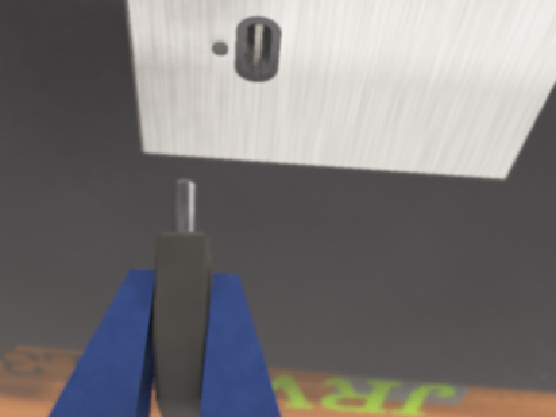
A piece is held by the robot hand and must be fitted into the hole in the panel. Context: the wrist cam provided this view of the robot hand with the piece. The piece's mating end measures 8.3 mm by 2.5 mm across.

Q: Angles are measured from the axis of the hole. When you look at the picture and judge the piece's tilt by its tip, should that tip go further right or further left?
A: The tip should go further right.
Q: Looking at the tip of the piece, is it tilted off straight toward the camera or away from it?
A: Toward
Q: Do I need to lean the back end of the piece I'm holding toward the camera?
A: Yes.
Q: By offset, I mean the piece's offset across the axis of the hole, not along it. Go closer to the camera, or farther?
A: Closer.
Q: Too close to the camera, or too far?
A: Too far.
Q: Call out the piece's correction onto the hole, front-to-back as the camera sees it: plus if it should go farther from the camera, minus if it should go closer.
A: -8.1 mm
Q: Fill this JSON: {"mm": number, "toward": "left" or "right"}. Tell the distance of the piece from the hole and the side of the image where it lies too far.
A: {"mm": 6.8, "toward": "left"}
